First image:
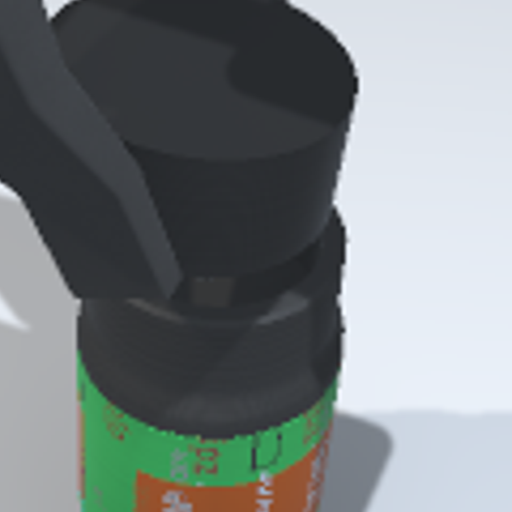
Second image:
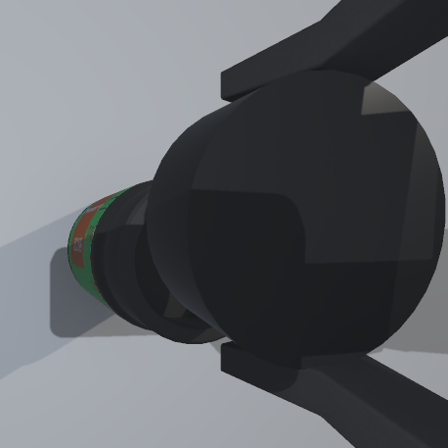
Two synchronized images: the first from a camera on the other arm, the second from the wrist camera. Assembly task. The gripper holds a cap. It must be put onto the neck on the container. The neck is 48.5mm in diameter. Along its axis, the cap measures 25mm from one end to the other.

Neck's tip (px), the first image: (217, 229)
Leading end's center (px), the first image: (181, 177)
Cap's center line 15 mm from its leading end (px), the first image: (192, 108)
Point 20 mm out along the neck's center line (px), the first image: (222, 147)
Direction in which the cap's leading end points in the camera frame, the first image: [-0.11, 0.72, 0.69]
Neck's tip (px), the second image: (201, 259)
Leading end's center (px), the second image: (253, 218)
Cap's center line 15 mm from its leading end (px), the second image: (293, 221)
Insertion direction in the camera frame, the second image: [-0.28, 0.00, 0.96]
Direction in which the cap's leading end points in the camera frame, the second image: [-0.23, -0.08, 0.97]
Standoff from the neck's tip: 20.3 mm
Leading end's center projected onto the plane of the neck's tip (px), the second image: (211, 221)
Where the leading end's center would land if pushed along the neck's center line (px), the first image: (178, 261)

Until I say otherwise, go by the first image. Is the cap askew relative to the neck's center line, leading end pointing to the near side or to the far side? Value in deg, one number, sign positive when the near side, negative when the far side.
+3

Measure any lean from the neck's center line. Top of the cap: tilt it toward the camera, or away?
Toward

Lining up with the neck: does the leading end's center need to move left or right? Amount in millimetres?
6.9 mm right

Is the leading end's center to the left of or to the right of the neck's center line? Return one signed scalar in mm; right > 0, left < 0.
-6.9

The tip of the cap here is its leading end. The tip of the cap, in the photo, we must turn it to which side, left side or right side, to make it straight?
right

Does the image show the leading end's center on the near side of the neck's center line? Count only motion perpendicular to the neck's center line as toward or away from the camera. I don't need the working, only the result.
Yes

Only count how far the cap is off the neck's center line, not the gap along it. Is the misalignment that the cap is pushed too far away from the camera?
No

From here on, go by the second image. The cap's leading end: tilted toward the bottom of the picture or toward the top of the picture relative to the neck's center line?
Up
